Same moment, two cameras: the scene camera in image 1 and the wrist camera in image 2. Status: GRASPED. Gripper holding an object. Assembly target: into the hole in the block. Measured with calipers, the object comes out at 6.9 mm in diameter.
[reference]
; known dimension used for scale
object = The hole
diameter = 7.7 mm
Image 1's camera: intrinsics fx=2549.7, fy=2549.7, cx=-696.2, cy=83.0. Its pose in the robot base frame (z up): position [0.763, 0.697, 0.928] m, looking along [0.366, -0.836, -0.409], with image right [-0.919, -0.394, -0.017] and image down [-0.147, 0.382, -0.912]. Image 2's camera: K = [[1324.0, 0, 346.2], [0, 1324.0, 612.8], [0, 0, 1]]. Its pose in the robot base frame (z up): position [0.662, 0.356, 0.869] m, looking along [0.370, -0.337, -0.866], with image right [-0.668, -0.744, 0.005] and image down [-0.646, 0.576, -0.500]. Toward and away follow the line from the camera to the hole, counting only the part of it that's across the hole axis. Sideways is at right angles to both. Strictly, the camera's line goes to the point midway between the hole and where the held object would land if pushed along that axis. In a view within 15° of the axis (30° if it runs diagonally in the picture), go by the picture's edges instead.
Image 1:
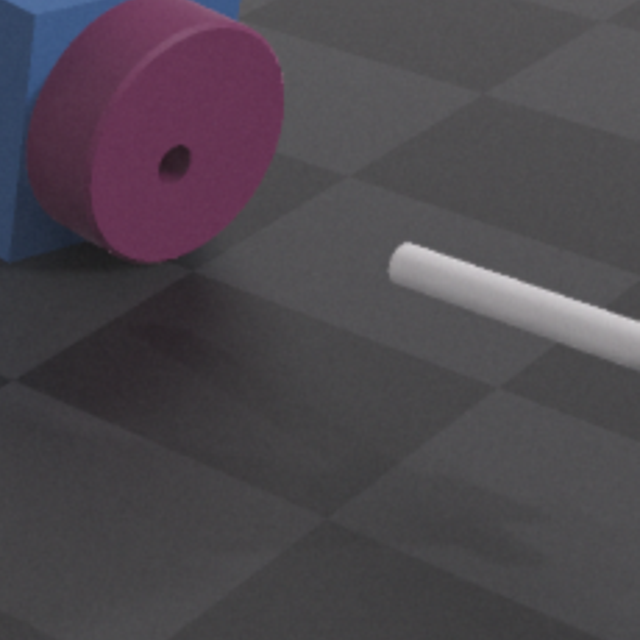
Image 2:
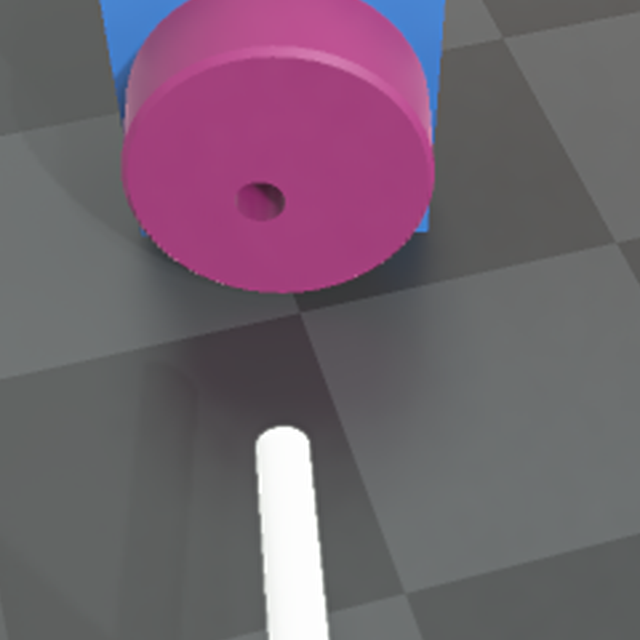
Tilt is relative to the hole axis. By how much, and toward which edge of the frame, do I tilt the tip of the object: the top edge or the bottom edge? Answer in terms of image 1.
7° toward the top edge
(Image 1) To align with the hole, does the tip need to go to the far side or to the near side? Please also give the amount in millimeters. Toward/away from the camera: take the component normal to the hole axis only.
1.9 mm to the near side
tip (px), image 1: (403, 263)
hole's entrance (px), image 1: (174, 164)
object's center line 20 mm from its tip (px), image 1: (512, 302)
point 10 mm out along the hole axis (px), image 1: (216, 187)
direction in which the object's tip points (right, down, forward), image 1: [-0.50, -0.24, 0.83]
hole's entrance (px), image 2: (260, 201)
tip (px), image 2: (282, 446)
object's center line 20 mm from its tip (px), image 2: (292, 563)
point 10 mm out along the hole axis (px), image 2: (259, 249)
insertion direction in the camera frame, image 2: [-0.03, -0.87, 0.50]
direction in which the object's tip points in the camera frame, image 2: [-0.09, -0.80, 0.59]
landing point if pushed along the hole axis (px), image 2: (281, 192)
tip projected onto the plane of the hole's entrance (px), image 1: (190, 152)
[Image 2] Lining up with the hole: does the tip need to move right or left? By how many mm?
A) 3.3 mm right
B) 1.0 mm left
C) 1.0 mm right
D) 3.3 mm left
D
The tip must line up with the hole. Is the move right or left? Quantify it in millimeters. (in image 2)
3.3 mm left
